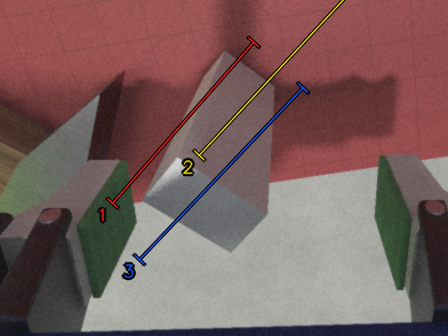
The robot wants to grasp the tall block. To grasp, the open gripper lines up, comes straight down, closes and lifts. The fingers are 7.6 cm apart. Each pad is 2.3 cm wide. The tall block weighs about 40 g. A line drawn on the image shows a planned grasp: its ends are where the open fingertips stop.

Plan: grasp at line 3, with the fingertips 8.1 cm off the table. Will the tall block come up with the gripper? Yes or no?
Yes
